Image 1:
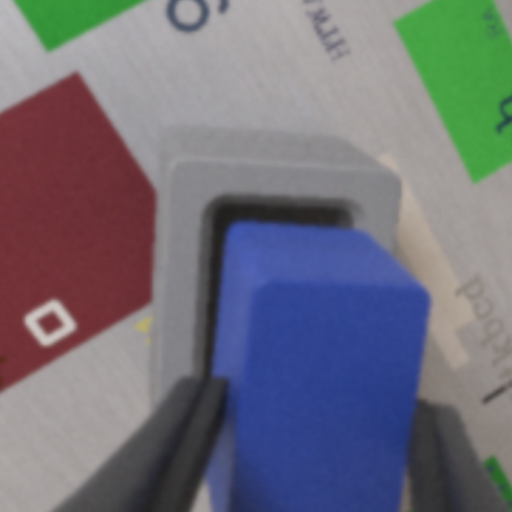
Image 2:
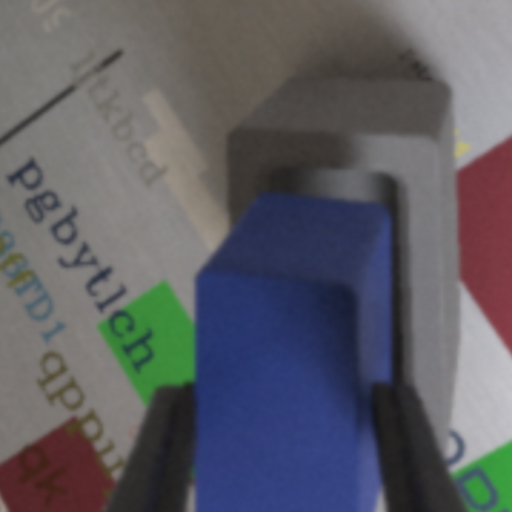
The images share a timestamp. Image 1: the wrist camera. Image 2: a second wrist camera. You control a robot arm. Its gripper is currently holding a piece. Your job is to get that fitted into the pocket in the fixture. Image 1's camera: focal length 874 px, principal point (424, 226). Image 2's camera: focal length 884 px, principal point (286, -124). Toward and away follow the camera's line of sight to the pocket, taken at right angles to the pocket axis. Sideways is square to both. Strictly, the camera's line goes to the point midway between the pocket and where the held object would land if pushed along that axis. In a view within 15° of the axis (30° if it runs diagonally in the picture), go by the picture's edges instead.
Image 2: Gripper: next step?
It's lined up and straight, so slide it straight in.
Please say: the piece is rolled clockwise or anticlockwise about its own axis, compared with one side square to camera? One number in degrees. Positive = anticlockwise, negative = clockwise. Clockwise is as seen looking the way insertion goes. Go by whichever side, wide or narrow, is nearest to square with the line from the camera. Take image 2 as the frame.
22.6
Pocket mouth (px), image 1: (278, 329)
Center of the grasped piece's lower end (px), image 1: (288, 352)
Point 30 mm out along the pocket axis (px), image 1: (312, 404)
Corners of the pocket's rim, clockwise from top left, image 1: (214, 204), (358, 211), (335, 441), (199, 447)
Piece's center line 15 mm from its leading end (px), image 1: (305, 390)
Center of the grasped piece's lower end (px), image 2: (321, 321)
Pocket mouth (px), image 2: (332, 292)
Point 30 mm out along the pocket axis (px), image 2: (291, 388)
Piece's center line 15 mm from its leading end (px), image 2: (300, 371)
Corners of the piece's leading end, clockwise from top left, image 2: (255, 190), (390, 202), (390, 457), (255, 435)
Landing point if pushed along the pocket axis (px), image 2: (333, 292)
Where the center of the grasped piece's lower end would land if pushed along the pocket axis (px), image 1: (277, 329)
